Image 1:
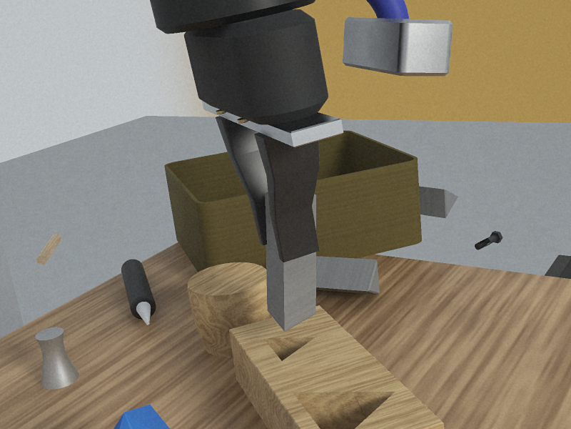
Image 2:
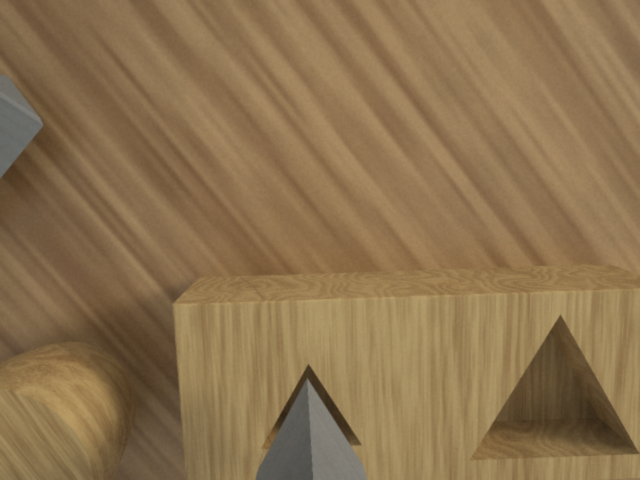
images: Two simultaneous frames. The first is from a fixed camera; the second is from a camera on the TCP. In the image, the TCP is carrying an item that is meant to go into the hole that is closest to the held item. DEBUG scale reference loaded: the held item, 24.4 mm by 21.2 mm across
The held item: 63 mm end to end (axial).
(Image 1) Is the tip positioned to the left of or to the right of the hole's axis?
Right
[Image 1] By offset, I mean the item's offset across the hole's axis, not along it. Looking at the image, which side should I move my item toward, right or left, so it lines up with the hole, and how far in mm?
Left, 3 mm
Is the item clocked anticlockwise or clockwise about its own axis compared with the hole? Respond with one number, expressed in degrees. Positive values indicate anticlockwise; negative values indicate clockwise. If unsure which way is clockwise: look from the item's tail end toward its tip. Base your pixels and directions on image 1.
0.0
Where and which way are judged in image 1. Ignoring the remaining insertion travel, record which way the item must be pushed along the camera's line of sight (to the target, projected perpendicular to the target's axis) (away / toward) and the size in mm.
Toward, 1 mm
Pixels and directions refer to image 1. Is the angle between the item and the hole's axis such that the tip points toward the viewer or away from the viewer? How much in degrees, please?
0.3° away
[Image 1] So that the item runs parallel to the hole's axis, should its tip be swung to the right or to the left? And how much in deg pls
5.7° right
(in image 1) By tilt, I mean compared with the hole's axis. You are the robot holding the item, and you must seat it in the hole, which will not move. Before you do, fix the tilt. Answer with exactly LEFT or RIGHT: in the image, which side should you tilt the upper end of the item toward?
LEFT
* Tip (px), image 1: (289, 320)
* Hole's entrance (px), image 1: (286, 345)
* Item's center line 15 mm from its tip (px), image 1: (288, 291)
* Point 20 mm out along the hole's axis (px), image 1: (282, 308)
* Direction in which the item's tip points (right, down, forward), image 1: [0.01, 0.95, 0.32]
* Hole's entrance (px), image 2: (310, 419)
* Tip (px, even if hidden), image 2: (309, 437)
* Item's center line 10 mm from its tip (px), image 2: (310, 458)
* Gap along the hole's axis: 13 mm
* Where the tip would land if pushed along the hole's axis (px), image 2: (309, 409)
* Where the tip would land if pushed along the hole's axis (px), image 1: (292, 343)
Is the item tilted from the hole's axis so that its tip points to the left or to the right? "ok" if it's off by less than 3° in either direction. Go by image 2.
ok
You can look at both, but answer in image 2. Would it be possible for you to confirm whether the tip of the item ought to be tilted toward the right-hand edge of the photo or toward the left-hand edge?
It ought to be tilted toward the right-hand edge.
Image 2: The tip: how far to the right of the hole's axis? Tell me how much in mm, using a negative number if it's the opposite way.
0
